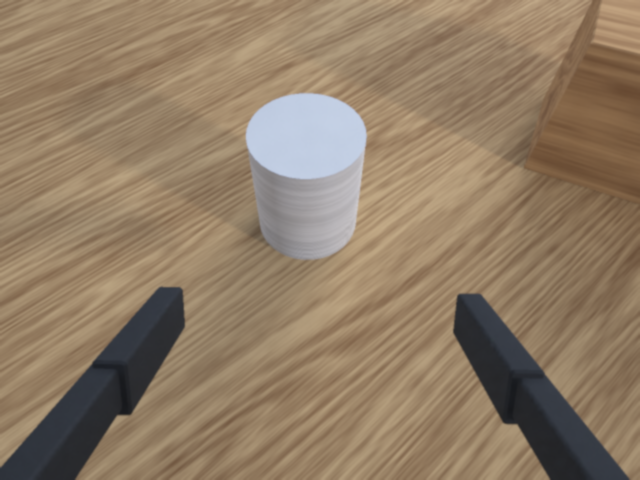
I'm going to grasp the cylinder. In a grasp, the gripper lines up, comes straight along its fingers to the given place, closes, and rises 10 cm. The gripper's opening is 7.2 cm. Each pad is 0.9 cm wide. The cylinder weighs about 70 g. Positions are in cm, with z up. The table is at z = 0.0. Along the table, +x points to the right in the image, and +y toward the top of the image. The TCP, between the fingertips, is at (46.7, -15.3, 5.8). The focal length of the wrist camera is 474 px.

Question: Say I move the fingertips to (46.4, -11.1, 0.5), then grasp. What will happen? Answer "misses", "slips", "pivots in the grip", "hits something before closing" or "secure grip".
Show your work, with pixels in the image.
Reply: Open fingertips: (221, 269) and (397, 273)
Their height above the table: 0.5 cm
Way in: clear.
Between the pads: nothing. They close 0.8 cm short of it.
Answer: misses
